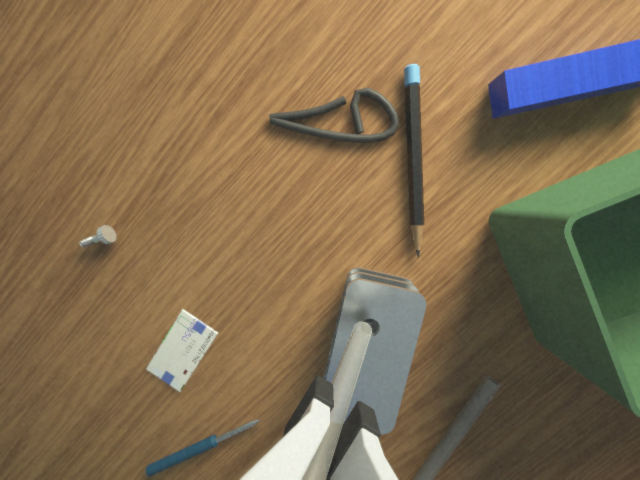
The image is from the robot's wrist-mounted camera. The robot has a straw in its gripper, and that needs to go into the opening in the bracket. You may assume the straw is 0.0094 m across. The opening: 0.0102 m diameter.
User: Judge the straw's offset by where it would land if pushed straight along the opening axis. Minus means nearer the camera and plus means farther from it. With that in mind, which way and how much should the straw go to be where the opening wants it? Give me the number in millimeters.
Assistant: +3.6 mm
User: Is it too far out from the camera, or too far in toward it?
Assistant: Too far in toward the camera, 3.6 mm.
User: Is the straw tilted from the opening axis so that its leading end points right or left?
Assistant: right
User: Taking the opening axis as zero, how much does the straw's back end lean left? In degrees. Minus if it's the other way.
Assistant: 16.7
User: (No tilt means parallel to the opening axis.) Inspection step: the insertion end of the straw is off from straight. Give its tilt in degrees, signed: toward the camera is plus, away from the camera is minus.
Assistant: 12.5°
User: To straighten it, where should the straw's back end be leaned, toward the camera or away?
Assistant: It should be leaned toward the camera.
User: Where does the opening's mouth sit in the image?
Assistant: (370, 327)
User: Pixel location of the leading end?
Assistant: (363, 329)
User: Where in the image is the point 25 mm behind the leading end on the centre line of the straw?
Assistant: (350, 363)
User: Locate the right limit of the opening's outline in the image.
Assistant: (379, 326)
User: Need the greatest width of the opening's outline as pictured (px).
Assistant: 19
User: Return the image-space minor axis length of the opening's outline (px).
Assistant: 18
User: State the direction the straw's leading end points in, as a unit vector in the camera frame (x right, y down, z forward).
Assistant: [0.33, -0.36, 0.87]
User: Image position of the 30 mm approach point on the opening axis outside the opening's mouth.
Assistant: (374, 354)
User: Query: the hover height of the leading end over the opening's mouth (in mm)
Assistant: 9.7
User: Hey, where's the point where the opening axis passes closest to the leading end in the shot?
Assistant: (371, 335)
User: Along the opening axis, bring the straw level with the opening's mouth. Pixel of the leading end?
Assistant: (362, 322)
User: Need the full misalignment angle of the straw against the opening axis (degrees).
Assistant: 20.7
